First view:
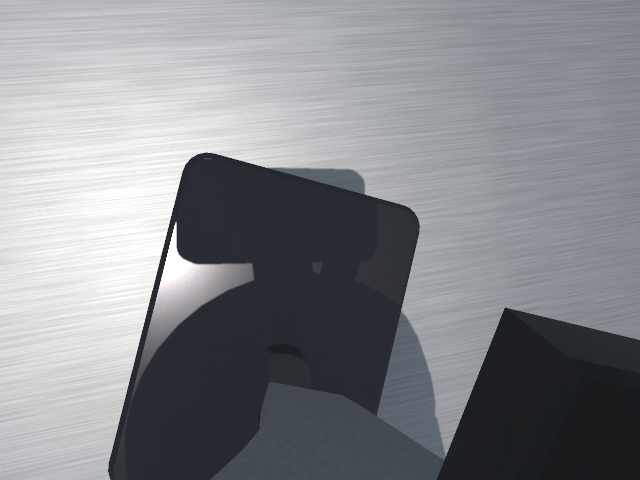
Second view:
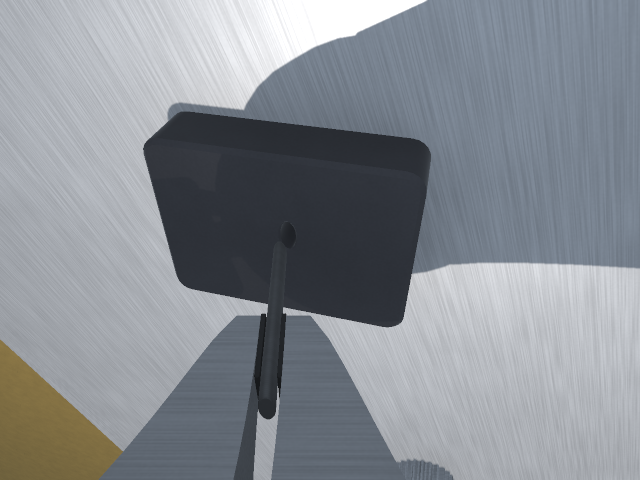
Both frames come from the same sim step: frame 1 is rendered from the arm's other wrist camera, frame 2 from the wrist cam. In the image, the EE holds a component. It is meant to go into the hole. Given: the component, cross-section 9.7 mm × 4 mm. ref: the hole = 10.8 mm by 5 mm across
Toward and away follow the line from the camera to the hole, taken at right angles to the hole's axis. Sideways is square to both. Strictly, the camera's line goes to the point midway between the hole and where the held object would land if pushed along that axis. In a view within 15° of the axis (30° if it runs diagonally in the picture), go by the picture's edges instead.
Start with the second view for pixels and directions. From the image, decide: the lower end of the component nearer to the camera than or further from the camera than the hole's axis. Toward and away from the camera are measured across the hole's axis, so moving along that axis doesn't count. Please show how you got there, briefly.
The second view: leading end at (280, 252), hole at (287, 236)
The first view: leading end at (287, 361), hole at (286, 355)
Let g be the gap along the axis, d the offset away from the second view's camera, and s the offset to the right in the second view
s ≈ 0.0 mm
In the second view it looks 5.4 mm out along the axis: 0.69 g + 0.72 d = 5.4
In the first view it looks 1.4 mm out along the axis: 0.3 g - 0.84 d + 0.44 s = 1.4
Solving: g = 7.0 mm, d = 0.8 mm
=> further

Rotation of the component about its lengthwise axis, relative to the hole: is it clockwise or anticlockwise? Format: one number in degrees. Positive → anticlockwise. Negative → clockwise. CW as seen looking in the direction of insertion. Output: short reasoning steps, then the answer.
Across its leading end, its midline runs from (273, 252) to (286, 252)
Matched to the hole, that would run from (273, 252) to (286, 252)
So it's rolled about 0°
=> 0

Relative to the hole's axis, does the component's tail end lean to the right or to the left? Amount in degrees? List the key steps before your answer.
Leading end at (280, 252)
30 mm back along its center line: (273, 335)
If it were straight, that would be at (243, 330)
The difference has a component of 28.5 px to the right
At about 3.97 px/mm, that's 28.5 / 3.97 = 7.2 mm
Its tail end leans asin(7.2 / 30) = 14° that way, so its leading end points to the left
=> right, 14 degrees
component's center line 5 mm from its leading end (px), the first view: (288, 373)
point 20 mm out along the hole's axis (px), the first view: (300, 381)
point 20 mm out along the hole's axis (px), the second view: (266, 281)
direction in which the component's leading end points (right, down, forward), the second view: [0.00, -0.66, 0.75]
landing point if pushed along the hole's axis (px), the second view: (287, 238)
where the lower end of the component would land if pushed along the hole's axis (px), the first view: (283, 354)
